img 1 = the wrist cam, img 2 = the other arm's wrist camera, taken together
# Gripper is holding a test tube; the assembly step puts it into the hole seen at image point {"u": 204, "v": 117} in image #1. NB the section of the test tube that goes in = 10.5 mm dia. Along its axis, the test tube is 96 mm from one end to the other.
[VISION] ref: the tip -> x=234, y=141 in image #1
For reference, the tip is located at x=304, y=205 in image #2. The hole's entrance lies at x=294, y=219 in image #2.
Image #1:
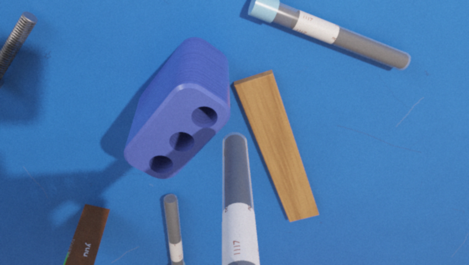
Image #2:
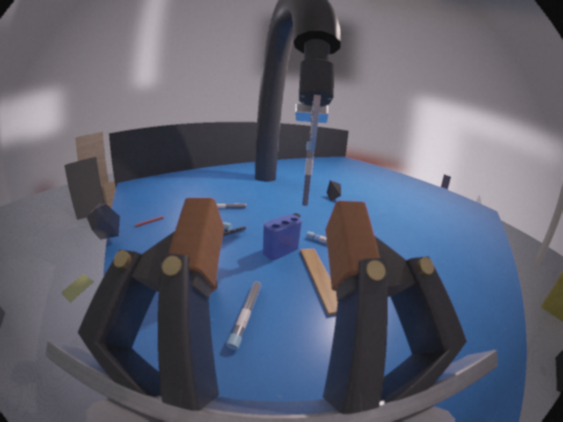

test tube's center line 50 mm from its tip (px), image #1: x=238, y=220
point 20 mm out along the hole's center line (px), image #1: x=203, y=143
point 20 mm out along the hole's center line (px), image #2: x=295, y=207
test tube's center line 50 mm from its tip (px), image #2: x=308, y=172
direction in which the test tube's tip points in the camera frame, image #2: [-0.07, 0.95, 0.29]
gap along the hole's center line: 24.2 mm
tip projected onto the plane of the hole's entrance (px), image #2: x=303, y=219
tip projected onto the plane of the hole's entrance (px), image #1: x=233, y=110

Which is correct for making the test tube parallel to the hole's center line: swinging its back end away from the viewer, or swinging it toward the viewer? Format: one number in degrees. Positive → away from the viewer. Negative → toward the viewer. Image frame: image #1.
8.2

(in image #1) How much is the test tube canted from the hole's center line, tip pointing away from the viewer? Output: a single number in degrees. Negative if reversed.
8.2

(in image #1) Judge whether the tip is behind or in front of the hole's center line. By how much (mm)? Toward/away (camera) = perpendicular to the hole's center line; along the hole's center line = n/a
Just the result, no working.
in front, 4.2 mm

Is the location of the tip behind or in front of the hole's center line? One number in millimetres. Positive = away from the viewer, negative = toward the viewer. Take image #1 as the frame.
-4.2

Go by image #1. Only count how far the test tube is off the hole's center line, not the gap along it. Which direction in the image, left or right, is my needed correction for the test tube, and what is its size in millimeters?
Left, 13.9 mm

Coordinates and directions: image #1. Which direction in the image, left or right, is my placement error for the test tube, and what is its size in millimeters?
Right, 13.9 mm

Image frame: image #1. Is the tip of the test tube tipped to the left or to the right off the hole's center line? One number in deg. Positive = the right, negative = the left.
0.5
